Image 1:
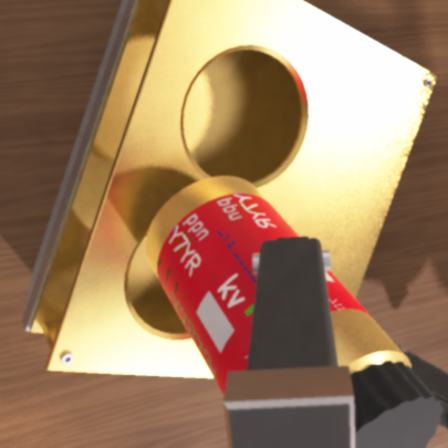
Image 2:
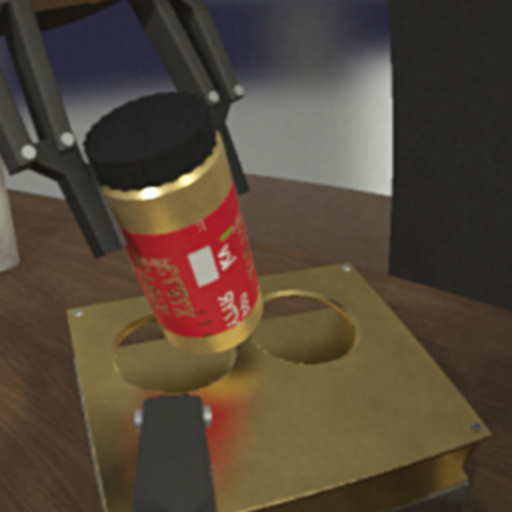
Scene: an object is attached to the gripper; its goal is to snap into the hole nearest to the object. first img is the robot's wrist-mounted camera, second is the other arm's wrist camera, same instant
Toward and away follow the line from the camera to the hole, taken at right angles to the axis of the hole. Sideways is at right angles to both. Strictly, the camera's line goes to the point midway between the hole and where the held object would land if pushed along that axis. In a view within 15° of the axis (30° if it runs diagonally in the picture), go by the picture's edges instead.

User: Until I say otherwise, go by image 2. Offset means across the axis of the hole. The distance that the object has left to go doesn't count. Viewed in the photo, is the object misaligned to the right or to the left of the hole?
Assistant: Right

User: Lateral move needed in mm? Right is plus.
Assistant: -18 mm

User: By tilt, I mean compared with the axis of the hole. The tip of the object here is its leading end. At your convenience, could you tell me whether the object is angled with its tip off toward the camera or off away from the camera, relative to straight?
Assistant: Away

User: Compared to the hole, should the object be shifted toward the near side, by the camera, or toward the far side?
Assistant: Toward the near side, 13 mm.

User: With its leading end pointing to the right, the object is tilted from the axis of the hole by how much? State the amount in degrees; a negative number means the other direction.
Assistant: 14
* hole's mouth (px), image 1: (195, 273)
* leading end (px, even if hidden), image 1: (205, 227)
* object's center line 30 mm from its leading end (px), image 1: (242, 279)
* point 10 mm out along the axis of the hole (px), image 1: (206, 283)
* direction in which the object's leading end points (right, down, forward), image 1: [-0.51, -0.53, 0.68]
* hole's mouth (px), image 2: (173, 349)
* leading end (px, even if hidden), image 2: (212, 314)
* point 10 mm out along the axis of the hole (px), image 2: (172, 332)
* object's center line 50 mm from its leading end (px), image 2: (184, 234)
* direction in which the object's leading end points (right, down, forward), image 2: [0.28, 0.60, 0.75]
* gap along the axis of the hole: 9 mm
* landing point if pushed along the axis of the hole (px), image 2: (211, 330)
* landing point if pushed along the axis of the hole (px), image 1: (195, 220)

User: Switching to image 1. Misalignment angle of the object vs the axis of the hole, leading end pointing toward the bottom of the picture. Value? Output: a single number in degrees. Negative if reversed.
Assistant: -12
